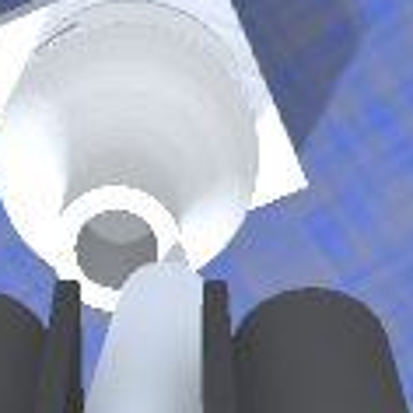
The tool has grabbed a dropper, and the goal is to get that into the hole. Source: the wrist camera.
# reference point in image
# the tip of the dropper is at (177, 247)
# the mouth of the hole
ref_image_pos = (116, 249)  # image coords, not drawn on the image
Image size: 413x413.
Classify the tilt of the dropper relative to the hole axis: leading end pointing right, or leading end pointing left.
Right
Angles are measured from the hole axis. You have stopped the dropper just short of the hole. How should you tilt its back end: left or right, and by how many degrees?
Right, 4°
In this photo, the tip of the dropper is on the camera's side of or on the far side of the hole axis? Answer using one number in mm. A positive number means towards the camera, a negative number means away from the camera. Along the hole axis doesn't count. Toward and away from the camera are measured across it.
3.7
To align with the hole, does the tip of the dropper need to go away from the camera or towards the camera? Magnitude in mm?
3.7 mm away
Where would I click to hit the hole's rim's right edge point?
(158, 251)
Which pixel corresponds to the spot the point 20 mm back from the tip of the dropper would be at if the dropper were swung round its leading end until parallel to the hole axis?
(178, 305)
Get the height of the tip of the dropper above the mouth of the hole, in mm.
10.5
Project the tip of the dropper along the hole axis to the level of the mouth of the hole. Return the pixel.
(177, 222)
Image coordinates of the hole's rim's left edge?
(74, 247)
